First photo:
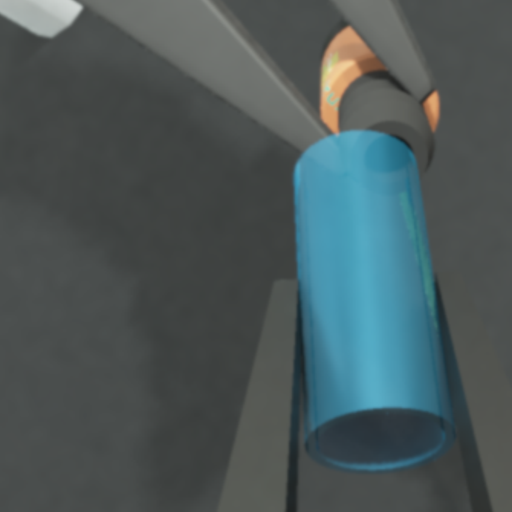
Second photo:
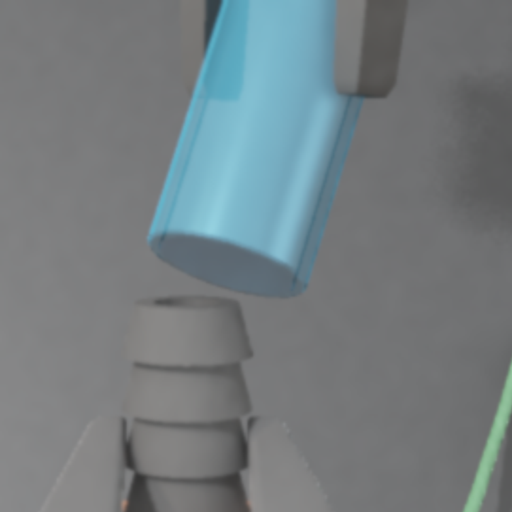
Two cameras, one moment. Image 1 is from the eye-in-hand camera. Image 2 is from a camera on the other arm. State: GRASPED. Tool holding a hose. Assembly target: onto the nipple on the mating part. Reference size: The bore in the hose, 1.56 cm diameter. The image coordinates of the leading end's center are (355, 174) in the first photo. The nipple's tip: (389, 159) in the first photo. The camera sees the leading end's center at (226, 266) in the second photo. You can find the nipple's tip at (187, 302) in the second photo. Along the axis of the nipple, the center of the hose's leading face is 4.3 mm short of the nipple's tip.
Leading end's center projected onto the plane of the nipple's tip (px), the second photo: (225, 305)

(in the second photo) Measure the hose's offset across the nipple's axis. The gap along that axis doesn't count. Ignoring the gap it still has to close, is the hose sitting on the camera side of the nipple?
Yes

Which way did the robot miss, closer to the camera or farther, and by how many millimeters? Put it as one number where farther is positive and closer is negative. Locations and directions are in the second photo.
-3 mm
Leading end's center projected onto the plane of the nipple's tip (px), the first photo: (354, 164)
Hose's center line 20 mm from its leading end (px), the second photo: (277, 101)

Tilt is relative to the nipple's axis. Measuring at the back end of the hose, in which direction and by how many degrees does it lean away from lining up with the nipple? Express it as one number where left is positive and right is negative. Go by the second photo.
-17°

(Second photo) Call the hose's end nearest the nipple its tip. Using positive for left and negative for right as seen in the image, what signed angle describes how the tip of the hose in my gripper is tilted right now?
17°
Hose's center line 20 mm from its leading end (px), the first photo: (365, 282)
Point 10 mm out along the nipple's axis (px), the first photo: (393, 181)

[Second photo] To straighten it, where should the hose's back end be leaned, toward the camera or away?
It should be leaned toward the camera.

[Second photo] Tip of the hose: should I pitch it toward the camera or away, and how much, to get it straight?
Away, 22°
